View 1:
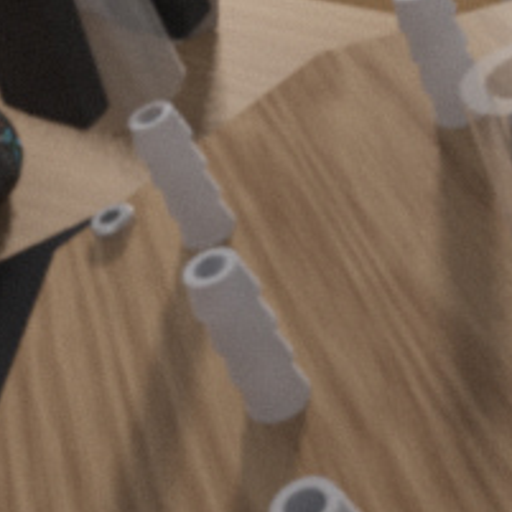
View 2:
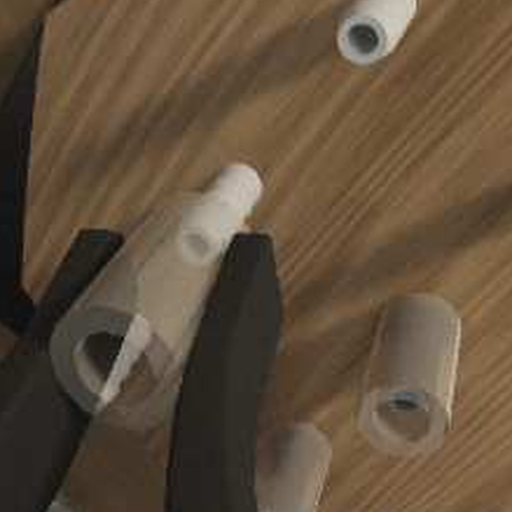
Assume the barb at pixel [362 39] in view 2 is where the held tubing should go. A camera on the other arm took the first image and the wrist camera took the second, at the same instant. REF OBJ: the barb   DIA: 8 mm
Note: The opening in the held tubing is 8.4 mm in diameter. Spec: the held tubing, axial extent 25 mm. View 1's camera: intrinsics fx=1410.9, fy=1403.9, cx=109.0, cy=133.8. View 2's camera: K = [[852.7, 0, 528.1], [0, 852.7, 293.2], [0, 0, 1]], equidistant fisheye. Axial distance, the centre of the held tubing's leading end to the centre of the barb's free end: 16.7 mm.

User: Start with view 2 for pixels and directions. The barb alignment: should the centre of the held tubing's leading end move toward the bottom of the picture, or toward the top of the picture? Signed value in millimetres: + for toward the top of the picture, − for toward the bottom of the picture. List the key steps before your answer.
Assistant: Leading end at [199, 245], barb at [362, 39]
Gap along the axis ≈ 16.7 mm
Pushed straight on, it lands at [241, 186]
Its miss has a component of 142.8 px toward the bottom of the picture
Scale that way ≈ 7.45 px/mm
Offset = 142.8 / 7.45 = 19.2 mm
So: 19.2
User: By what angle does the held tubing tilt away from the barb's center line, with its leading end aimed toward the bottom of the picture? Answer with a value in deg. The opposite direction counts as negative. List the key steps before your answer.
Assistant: Leading end at [199, 245]
20 mm back along its center line: [135, 338]
If it were straight, that would be at [135, 343]
The difference has a component of 4.4 px toward the top of the picture
At about 8.82 px/mm, that's 4.4 / 8.82 = 0.5 mm
Its back end leans asin(0.5 / 20) = 1° that way, so its leading end points toward the bottom of the picture
So: 1
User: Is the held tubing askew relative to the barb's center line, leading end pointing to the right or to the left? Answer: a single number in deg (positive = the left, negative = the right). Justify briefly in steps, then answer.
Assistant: Leading end at [199, 245]
20 mm back along its center line: [135, 338]
If it were straight, that would be at [135, 343]
The difference has a component of 1.0 px to the right
At about 8.86 px/mm, that's 1.0 / 8.86 = 0.1 mm
Its back end leans asin(0.1 / 20) = 0° that way
So: 0
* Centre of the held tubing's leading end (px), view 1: [129, 98]
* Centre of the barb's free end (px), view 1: [149, 115]
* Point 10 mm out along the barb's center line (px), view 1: [118, 54]
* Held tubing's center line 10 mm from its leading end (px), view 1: [89, 24]
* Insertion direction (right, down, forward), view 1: [0.42, 0.79, 0.46]
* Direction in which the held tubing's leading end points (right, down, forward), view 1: [0.43, 0.79, 0.44]
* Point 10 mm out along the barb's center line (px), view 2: [345, 62]
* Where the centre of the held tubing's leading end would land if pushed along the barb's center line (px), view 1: [187, 211]
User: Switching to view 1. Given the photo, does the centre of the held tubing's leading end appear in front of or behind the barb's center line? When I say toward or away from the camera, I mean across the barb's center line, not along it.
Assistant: In front
